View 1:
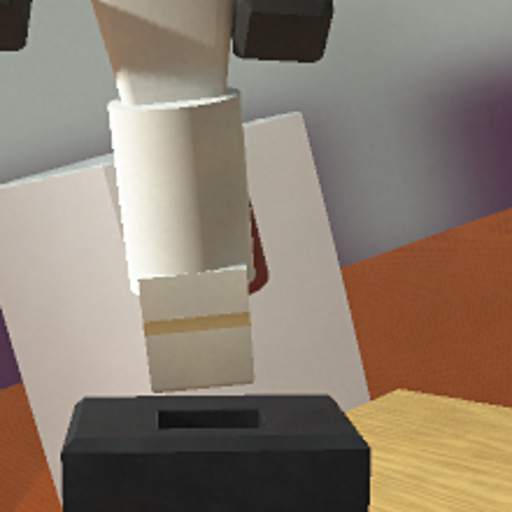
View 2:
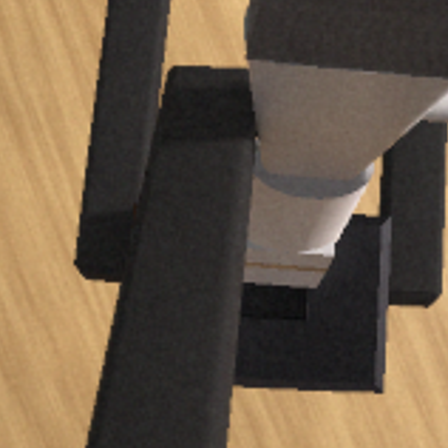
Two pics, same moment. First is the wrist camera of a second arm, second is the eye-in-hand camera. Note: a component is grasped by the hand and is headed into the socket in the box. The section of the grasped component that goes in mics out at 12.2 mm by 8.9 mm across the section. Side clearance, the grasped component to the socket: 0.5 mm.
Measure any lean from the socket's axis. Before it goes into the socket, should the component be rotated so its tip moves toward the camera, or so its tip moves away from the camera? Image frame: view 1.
It should be rotated so its tip moves toward the camera.

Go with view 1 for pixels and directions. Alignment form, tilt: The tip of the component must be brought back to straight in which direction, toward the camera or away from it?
The tip must be brought back 18° toward the camera.

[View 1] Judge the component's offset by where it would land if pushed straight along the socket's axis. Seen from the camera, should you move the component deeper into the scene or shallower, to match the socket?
Deeper

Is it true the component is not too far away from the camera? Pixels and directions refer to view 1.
Yes

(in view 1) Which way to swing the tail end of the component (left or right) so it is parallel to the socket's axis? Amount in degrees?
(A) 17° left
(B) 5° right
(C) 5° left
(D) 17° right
B

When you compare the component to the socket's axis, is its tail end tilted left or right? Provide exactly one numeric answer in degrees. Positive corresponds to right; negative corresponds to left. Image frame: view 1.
-5

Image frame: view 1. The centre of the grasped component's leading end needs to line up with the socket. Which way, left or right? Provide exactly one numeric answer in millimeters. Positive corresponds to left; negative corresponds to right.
-1
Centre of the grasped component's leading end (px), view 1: (201, 371)
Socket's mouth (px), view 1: (210, 418)
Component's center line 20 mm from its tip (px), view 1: (186, 218)
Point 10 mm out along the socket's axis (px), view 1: (210, 340)
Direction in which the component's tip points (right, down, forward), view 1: [0.10, 0.88, 0.47]
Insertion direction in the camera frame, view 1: [0.01, 0.98, 0.18]
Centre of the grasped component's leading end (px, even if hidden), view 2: (272, 254)
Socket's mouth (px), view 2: (260, 283)
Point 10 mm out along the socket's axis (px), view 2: (261, 283)
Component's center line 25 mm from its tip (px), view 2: (299, 190)
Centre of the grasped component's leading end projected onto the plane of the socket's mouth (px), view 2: (271, 255)
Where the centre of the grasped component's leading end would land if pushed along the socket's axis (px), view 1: (201, 426)

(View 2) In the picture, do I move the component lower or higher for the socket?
Move it lower in the picture.

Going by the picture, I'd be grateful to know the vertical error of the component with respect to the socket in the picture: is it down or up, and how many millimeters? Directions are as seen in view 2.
Up, 4 mm
